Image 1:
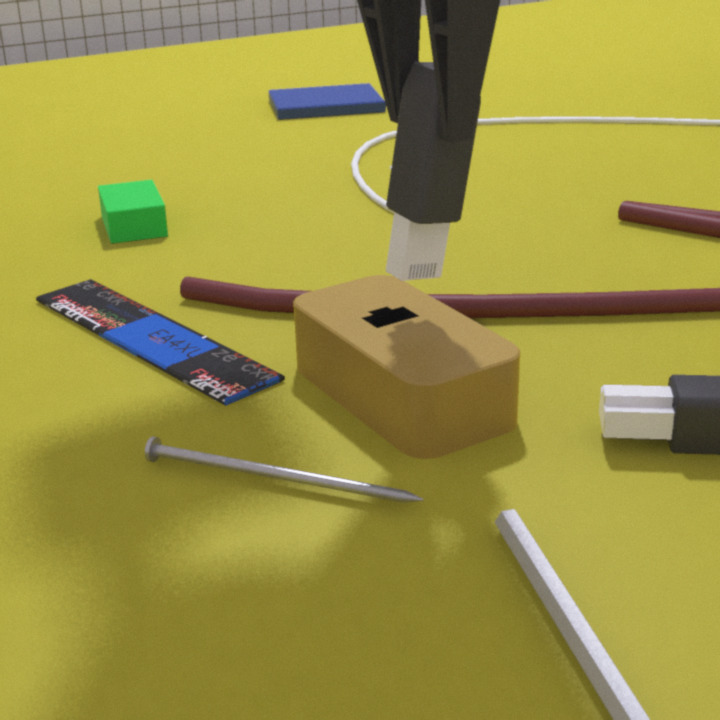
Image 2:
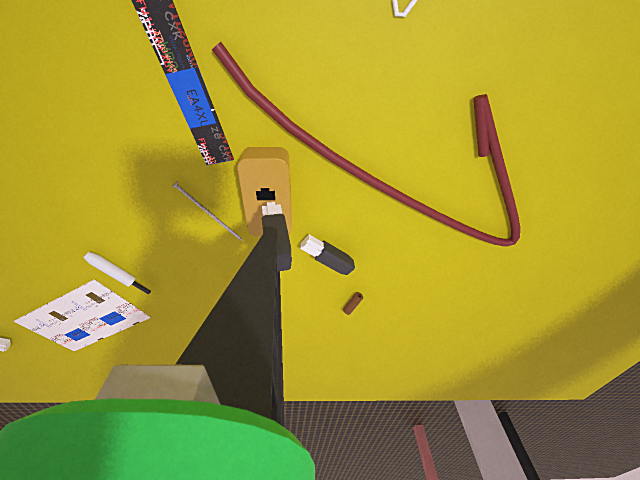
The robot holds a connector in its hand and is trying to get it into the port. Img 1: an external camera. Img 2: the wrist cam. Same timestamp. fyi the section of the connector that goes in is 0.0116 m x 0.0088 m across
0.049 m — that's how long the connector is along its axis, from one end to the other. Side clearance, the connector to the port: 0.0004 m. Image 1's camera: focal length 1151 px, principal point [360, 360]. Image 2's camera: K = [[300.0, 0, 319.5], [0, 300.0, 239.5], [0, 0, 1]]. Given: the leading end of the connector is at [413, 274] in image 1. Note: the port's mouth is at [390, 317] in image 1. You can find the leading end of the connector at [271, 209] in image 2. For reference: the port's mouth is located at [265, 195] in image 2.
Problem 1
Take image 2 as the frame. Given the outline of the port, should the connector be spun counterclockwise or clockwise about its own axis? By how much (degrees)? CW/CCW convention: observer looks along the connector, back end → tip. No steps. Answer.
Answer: 0 degrees
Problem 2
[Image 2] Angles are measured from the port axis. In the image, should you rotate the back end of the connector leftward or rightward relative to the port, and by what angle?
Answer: Leftward, 10°
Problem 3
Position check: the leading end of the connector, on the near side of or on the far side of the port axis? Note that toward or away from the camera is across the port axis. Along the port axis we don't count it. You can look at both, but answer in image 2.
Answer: far side
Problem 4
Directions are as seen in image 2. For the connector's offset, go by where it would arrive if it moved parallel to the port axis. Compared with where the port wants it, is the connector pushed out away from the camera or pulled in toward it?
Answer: Pushed out
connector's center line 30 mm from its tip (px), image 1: [432, 151]
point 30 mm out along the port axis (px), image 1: [388, 198]
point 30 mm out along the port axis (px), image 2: [260, 222]
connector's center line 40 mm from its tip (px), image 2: [278, 251]
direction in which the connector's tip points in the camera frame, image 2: [-0.21, -0.64, 0.74]
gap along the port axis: 11 mm
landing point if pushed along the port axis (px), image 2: [272, 200]
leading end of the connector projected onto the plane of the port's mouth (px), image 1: [413, 317]
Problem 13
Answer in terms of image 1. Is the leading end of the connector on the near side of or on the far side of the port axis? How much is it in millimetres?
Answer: 0 mm
